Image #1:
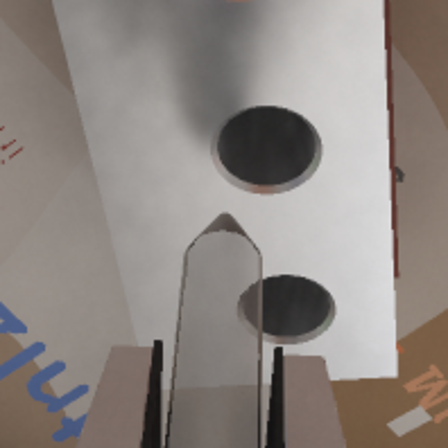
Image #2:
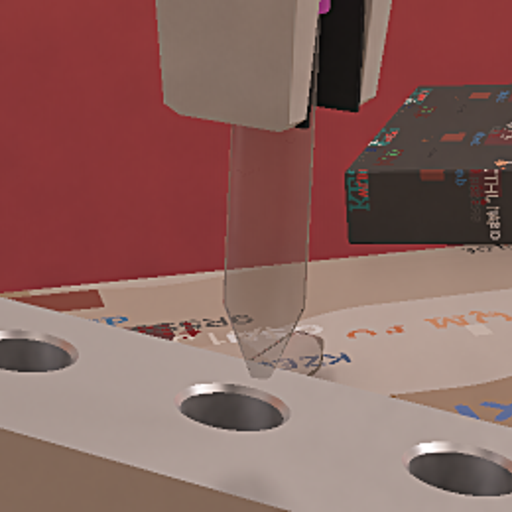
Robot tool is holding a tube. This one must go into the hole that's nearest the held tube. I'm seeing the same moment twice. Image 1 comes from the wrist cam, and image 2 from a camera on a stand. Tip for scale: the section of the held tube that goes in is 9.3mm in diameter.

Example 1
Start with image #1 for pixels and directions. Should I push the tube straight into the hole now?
Not yet. Tilt the tube's rear end 4 deg to the far side, pivoting on its tip. Shift the tube 5 mm right and 6 mm to the near side. Then slide it straight in.
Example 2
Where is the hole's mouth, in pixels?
[266, 151]
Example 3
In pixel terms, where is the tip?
[225, 220]
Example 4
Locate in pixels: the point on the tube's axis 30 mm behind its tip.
[215, 395]
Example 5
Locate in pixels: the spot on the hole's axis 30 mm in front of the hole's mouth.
[264, 323]
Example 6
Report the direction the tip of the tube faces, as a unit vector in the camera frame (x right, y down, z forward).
[0.03, -0.59, 0.81]
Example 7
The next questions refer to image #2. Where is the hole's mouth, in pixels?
[232, 406]
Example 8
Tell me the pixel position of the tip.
[260, 375]
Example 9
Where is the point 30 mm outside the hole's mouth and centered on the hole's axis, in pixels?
[259, 162]
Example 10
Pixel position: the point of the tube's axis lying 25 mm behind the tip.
[271, 161]
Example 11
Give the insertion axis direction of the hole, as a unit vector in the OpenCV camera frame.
[-0.09, 0.98, 0.17]
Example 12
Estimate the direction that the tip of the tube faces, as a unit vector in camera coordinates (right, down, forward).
[-0.04, 0.99, 0.14]
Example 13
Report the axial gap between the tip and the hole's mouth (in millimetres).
7 mm
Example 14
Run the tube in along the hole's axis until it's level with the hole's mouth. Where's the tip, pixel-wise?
[254, 432]
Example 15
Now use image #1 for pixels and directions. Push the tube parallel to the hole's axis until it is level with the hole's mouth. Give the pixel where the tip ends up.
[227, 185]
